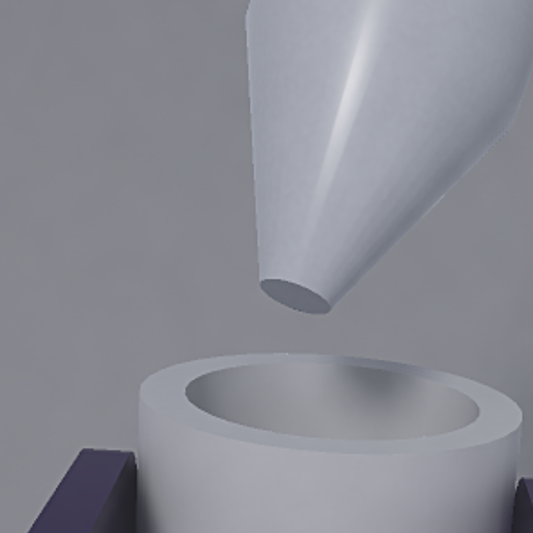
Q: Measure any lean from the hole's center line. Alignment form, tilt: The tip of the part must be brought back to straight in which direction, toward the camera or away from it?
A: The tip must be brought back 31.6° away from the camera.

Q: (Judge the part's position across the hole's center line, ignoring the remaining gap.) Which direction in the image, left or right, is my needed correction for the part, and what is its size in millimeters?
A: Right, 4.1 mm

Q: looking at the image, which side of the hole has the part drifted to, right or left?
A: left

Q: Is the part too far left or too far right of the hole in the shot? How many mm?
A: Left, 4.1 mm

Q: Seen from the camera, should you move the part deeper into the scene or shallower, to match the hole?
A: Deeper

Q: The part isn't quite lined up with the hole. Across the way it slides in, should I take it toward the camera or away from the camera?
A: away

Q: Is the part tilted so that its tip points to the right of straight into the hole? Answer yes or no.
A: no

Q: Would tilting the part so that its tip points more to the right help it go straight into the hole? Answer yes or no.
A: yes
